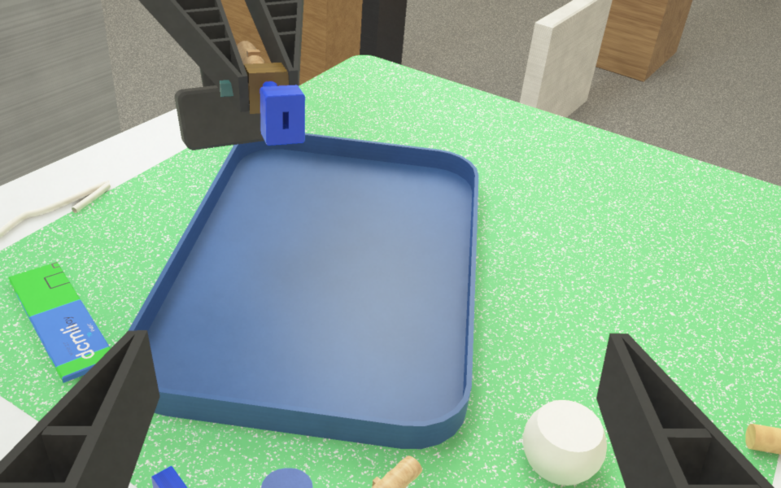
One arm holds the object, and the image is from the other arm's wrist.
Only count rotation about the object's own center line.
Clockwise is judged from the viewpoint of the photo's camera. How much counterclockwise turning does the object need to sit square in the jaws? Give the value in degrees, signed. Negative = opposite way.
+4.1
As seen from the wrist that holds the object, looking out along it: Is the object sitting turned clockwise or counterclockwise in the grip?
counterclockwise
